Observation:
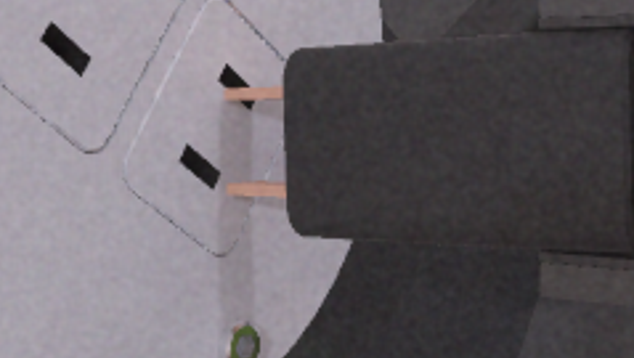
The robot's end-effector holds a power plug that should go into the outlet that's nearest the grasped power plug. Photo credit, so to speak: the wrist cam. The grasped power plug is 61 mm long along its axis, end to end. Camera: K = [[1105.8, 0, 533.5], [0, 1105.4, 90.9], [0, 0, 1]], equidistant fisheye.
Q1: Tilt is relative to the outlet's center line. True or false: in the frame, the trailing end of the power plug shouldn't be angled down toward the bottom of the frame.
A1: False

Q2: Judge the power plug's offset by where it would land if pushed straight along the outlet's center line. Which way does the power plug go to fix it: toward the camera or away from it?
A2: Toward the camera, 3 mm.

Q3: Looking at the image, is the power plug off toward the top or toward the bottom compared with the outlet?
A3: It's off toward the bottom of the image.

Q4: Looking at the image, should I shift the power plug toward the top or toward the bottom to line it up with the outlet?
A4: Shift it toward the top of the image.

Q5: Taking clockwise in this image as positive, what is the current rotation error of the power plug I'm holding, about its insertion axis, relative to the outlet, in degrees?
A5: -34°

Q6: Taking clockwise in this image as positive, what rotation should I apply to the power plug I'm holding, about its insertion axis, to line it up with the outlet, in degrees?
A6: +34°

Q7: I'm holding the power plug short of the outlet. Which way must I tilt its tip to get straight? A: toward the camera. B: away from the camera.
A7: B
